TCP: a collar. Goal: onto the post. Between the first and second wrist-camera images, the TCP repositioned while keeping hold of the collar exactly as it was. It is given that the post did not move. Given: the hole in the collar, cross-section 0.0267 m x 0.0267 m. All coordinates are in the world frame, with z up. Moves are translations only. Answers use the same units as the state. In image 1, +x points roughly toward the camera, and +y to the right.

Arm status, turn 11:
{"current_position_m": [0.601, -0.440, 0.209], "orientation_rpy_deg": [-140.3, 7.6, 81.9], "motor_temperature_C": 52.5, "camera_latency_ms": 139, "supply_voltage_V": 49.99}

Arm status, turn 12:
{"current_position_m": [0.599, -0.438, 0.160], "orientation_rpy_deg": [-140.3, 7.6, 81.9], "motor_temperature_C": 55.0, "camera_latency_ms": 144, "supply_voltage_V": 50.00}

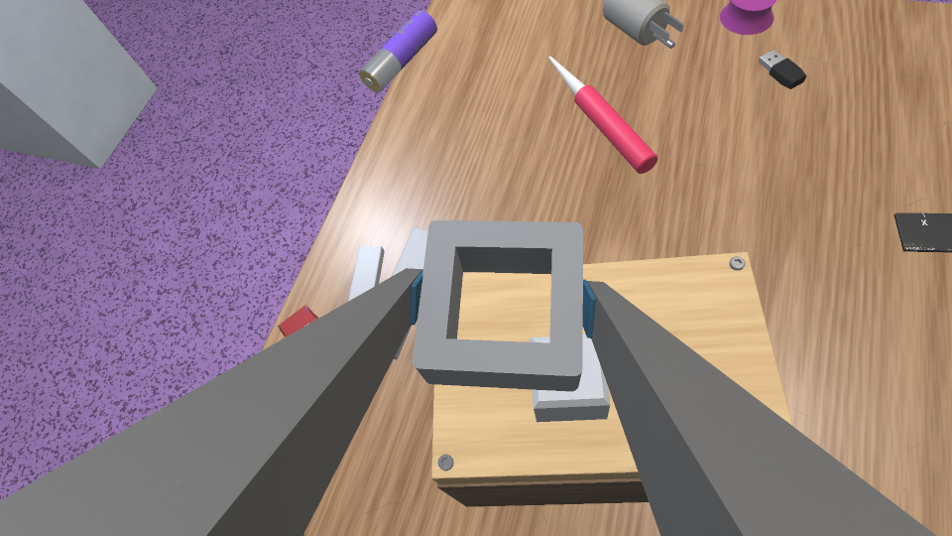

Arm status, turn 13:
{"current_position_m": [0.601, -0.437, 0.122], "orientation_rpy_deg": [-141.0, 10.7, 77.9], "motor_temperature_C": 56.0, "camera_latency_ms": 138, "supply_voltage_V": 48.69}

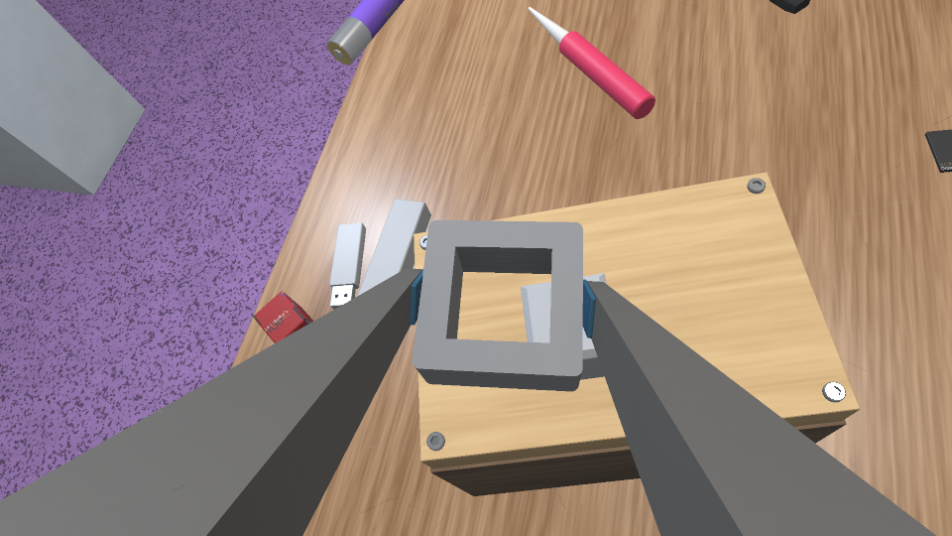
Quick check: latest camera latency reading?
138 ms

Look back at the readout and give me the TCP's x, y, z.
[0.601, -0.437, 0.122]
